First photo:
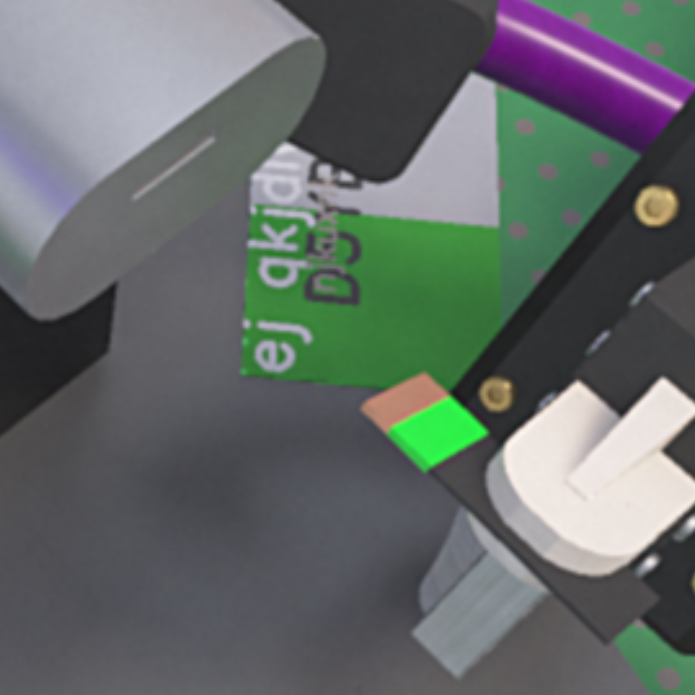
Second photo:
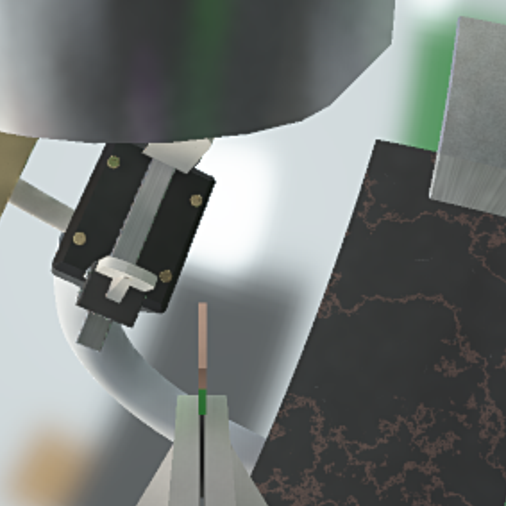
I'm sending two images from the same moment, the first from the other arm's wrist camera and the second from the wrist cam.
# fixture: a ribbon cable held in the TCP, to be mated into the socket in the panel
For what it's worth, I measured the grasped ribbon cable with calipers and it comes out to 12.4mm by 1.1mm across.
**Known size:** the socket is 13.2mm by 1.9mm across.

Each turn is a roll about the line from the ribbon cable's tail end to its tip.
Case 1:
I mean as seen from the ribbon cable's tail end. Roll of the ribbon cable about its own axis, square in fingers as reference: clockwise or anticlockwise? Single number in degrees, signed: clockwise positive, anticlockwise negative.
0
